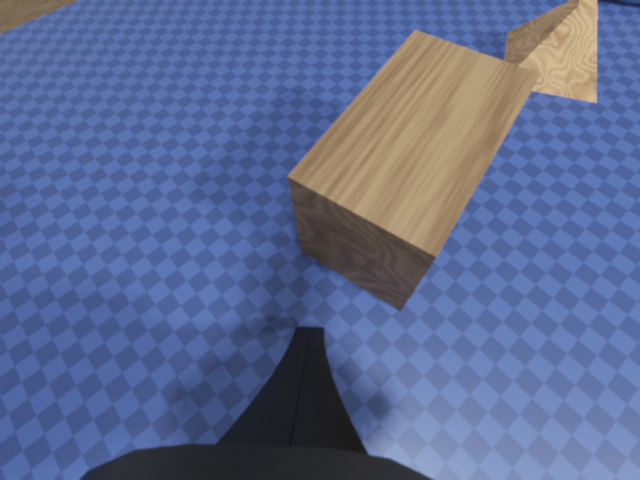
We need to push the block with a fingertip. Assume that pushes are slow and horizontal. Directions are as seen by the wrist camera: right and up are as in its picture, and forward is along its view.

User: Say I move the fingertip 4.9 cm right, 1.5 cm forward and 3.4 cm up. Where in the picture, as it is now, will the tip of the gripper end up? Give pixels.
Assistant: (414, 251)

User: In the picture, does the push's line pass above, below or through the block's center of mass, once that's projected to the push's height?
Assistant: Below it

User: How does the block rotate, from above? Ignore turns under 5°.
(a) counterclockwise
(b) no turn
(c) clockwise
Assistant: a

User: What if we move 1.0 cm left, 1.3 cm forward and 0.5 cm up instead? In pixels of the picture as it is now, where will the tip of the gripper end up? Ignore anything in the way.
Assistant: (290, 313)

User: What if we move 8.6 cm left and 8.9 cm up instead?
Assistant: (112, 126)

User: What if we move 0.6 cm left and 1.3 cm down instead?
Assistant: (295, 361)

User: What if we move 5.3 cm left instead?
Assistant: (188, 330)

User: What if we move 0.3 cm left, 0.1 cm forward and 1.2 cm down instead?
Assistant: (304, 357)

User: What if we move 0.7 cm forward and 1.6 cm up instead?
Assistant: (310, 291)
